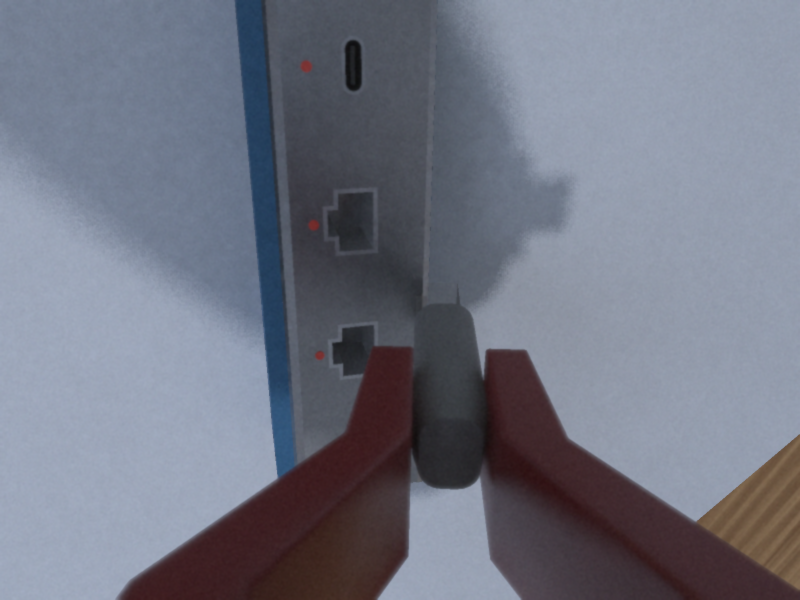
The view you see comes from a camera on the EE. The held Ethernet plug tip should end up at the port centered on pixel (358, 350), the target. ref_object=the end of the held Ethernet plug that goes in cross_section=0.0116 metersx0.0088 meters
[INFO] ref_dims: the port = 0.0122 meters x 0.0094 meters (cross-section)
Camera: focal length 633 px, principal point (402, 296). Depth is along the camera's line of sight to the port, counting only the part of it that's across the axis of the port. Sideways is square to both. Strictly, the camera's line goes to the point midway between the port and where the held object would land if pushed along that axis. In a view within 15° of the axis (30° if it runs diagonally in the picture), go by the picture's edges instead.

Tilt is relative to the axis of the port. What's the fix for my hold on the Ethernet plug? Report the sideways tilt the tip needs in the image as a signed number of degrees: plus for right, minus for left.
-14°

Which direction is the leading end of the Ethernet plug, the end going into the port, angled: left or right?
right

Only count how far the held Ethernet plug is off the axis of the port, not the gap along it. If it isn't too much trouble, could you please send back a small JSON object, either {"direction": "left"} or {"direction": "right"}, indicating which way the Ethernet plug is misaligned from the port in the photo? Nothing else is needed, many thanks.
{"direction": "right"}

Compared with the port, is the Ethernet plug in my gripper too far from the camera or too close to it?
It's too close to the camera.

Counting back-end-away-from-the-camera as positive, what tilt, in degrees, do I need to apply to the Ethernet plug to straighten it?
7 degrees
